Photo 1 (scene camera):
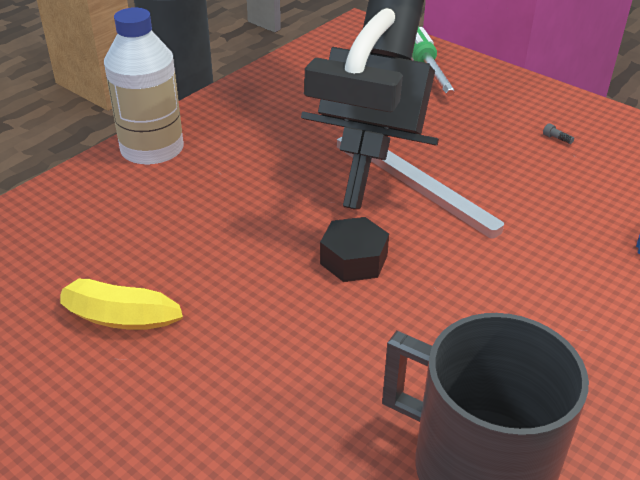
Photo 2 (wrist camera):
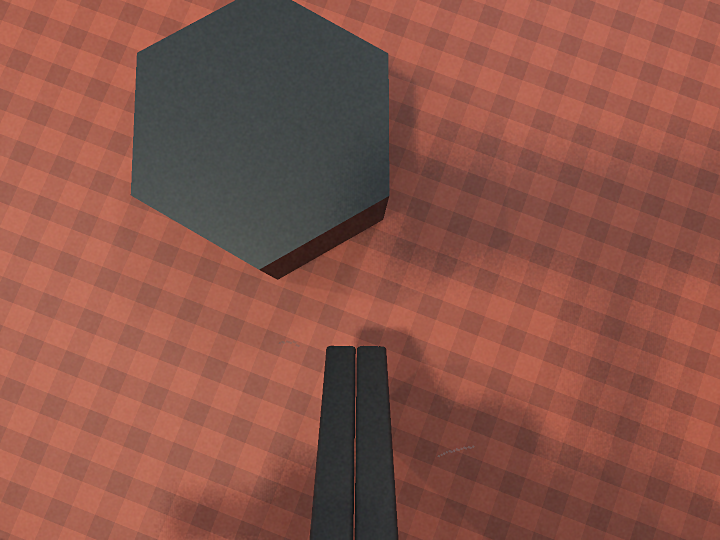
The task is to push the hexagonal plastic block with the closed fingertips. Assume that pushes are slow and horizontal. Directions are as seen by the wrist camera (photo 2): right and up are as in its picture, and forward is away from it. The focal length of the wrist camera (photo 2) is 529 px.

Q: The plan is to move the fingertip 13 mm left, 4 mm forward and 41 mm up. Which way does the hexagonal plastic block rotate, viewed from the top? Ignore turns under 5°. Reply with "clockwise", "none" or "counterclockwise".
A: none

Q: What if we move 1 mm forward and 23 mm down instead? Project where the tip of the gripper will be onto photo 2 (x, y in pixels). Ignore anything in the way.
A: (355, 492)
